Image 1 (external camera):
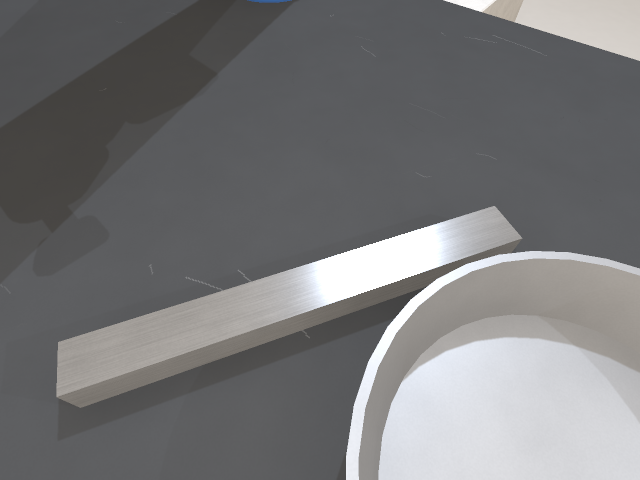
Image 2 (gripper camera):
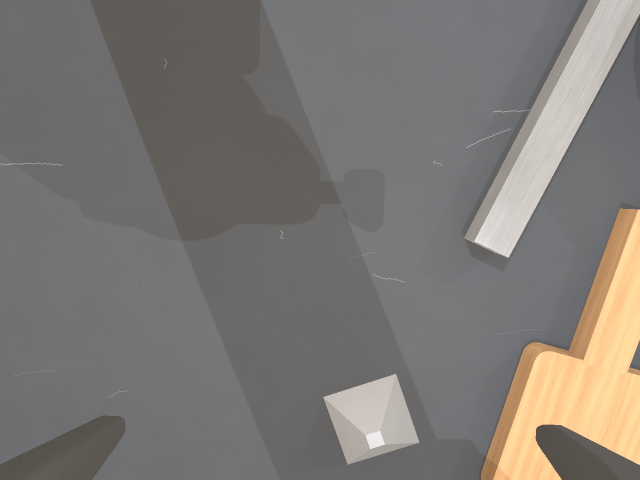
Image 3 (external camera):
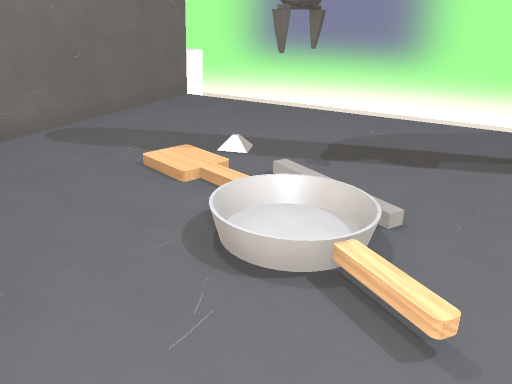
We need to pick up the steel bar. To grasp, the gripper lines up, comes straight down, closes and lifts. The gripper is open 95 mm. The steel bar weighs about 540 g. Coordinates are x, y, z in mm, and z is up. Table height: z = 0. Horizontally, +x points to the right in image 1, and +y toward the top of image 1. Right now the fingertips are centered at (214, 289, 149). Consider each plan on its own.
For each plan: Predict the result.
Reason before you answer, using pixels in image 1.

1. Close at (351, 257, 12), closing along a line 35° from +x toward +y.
Open fingertips: (93, 419) and (316, 282)
Their height above the table: 12 mm
Way in: a finger hits the steel bar at (323, 270).
Answer: A finger hits the steel bar on the way in.

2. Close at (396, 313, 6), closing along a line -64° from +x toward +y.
Open fingertips: (293, 176) and (381, 319)
Their height above the table: 6 mm
Way in: a finger hits the pan at (409, 301).
Answer: A finger hits the pan on the way in.
